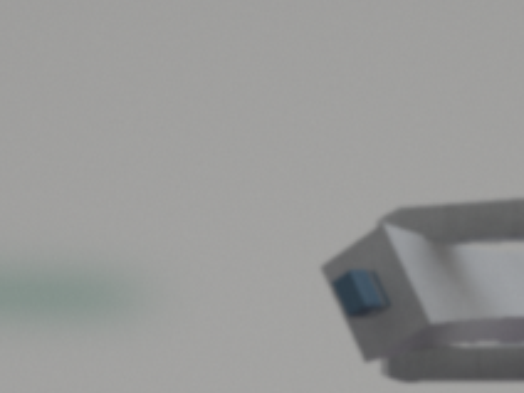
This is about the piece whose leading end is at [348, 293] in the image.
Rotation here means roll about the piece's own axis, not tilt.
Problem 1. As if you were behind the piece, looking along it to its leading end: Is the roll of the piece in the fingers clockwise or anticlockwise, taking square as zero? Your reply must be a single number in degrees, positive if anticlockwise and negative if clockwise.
-26.4
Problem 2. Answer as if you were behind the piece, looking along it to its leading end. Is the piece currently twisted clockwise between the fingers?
Yes
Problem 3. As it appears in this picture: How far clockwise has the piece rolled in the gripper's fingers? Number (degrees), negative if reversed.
-26.4
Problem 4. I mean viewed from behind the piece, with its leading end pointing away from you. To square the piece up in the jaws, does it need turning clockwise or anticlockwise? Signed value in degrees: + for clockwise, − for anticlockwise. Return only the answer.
-26.4
